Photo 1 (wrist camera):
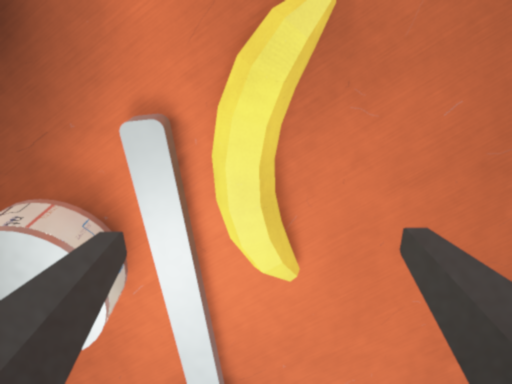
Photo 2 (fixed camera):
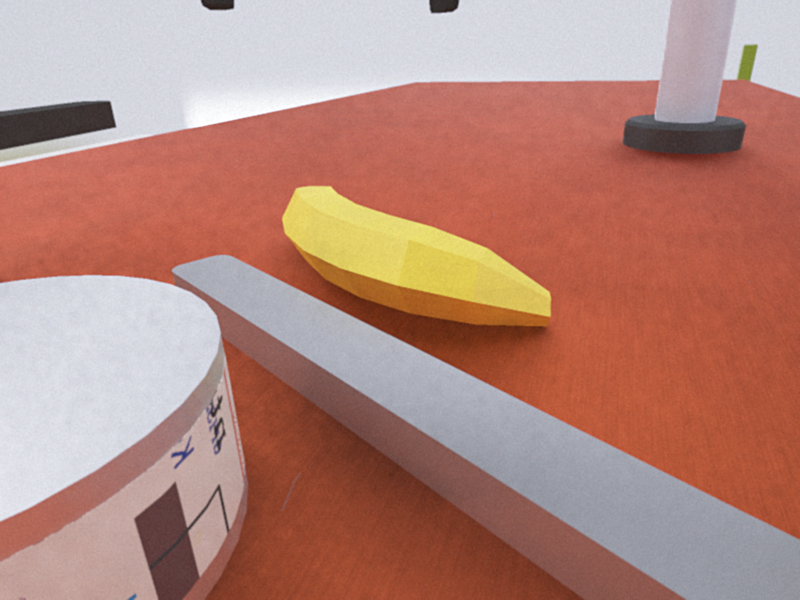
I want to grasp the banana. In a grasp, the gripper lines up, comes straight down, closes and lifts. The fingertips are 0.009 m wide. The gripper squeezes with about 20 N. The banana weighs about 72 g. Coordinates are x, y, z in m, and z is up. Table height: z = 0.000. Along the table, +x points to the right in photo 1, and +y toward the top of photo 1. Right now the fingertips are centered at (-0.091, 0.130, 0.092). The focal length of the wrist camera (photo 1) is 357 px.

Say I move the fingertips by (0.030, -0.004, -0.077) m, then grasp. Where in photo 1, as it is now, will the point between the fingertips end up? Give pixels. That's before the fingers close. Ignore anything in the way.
(321, 165)

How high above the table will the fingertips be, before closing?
0.015 m

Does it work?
No.

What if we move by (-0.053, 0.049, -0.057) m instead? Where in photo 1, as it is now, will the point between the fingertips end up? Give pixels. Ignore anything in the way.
(123, 51)
